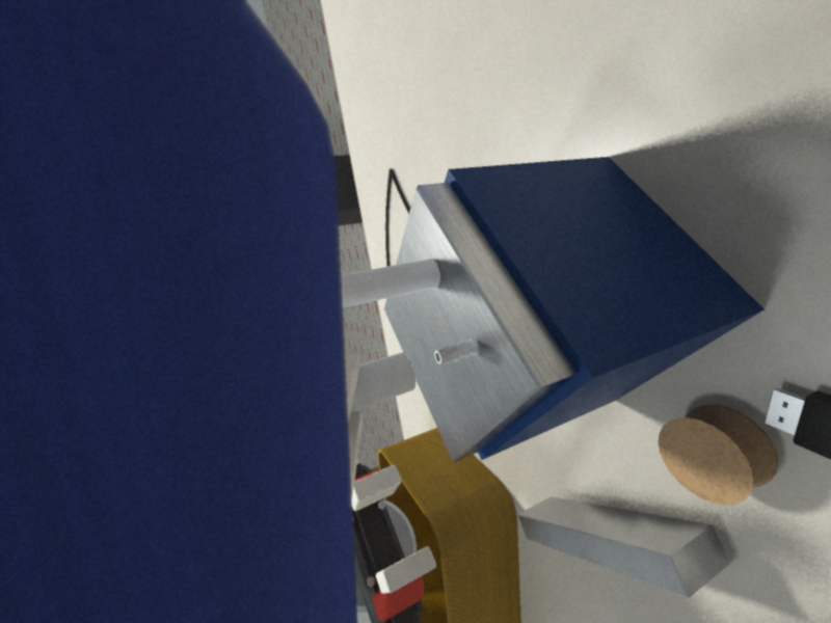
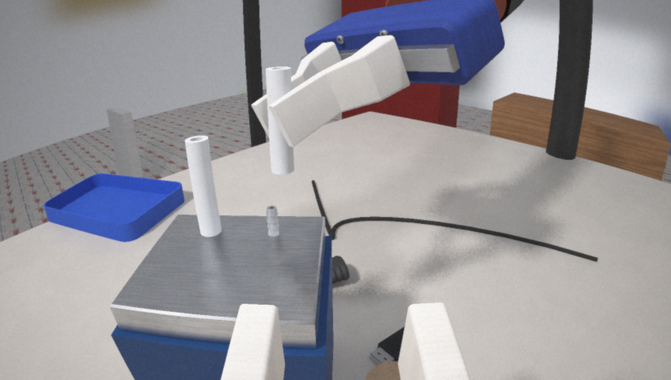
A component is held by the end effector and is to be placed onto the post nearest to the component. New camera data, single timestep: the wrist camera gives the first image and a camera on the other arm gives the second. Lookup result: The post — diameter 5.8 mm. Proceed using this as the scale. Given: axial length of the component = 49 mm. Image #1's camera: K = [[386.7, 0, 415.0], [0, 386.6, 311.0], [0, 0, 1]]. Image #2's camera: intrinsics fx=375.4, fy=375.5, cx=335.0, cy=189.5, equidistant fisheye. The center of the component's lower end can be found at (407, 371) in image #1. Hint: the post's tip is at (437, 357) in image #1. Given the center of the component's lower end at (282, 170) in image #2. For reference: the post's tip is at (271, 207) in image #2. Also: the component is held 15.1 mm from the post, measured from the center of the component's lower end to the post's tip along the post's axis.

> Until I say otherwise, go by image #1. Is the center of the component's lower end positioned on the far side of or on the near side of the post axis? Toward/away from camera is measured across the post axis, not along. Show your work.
Image #1: leading end at (407, 371), post at (437, 357)
Image #2: leading end at (282, 170), post at (271, 207)
Let g be the gap along the axis, d the offset away from image #1's camera, and s the offset downward in image #1
s ≈ 1.3 mm
In image #1 it looks 9.2 mm out along the axis: 0.91 g + 0.42 d = 9.2
In image #2 it looks 17.2 mm out along the axis: 0.89 g - 0.37 d - 0.25 s = 17.2
Solving: g = 15.2 mm, d = -10.9 mm
Answer: near side

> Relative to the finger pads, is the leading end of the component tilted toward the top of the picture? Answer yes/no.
yes

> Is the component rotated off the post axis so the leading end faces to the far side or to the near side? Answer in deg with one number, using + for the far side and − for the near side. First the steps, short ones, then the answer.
Leading end at (407, 371)
10 mm back along its center line: (374, 381)
If it were straight, that would be at (374, 381)
The difference has a component of 0.1 px to the far side
At about 0.97 px/mm, that's 0.1 / 0.97 = 0.1 mm
Its rear end leans asin(0.1 / 10) = 1° that way, so its leading end points to the near side
Answer: -1
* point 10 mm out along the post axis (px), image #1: (409, 365)
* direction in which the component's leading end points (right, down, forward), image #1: [0.89, -0.23, 0.39]
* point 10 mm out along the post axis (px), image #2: (269, 188)
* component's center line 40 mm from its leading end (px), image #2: (279, 88)
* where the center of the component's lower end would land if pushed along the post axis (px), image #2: (284, 199)
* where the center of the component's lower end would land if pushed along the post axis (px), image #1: (453, 356)

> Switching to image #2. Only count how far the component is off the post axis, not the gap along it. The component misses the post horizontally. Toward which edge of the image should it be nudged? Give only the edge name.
left
